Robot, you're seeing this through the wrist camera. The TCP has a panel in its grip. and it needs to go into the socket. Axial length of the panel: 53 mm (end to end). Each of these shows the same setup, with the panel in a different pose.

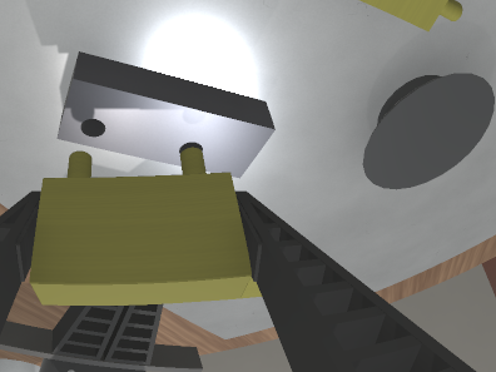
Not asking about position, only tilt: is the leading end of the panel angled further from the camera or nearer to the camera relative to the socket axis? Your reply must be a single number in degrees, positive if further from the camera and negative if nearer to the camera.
-1
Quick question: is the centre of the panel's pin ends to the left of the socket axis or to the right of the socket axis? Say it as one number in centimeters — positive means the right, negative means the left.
-0.27
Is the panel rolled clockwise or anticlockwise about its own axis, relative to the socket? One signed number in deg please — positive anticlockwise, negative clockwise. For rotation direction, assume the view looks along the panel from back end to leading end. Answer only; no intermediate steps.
18
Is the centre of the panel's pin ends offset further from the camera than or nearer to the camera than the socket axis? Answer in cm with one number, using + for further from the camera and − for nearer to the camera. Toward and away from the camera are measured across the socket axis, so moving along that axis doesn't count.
-0.38
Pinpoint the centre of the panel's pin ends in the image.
[136, 156]
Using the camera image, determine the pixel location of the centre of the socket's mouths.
[143, 139]
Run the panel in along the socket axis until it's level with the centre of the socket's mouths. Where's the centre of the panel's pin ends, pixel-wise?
[136, 132]

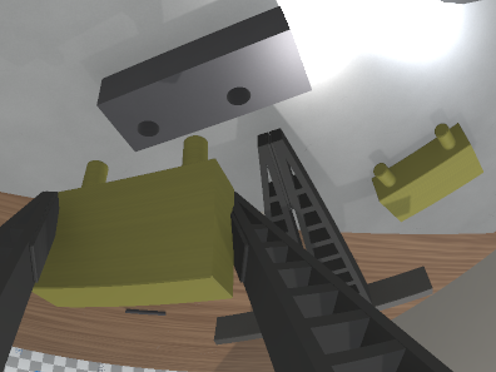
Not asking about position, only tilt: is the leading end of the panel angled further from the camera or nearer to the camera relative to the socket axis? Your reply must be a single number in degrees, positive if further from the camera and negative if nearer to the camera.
-2
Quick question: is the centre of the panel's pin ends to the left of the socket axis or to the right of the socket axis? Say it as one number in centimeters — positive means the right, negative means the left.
-1.78
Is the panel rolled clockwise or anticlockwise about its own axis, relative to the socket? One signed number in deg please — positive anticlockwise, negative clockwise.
-1
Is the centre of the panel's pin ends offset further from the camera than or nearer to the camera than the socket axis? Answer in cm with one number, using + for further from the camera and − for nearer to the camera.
-0.16
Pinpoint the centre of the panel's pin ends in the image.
[144, 155]
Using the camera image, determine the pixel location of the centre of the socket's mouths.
[192, 113]
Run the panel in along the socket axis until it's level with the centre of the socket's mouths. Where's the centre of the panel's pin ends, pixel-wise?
[147, 109]

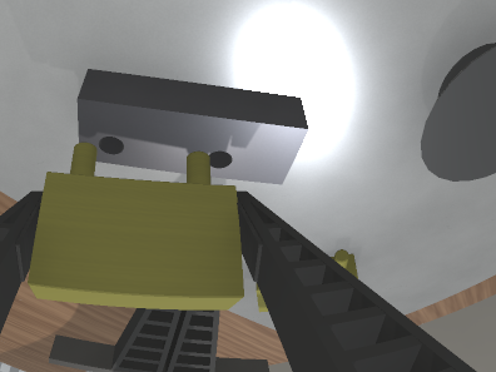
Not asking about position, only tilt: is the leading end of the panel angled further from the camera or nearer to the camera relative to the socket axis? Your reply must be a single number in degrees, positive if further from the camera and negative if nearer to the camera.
-8
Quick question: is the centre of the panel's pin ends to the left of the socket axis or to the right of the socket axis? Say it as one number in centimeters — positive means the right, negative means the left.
-0.84
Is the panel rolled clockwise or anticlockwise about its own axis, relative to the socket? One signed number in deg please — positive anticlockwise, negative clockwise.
-1
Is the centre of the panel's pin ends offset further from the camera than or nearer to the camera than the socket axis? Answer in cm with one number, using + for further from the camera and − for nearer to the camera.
-0.27
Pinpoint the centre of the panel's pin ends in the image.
[142, 152]
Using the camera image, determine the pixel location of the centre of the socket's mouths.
[165, 153]
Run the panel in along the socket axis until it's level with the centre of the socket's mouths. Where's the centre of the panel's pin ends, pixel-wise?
[143, 145]
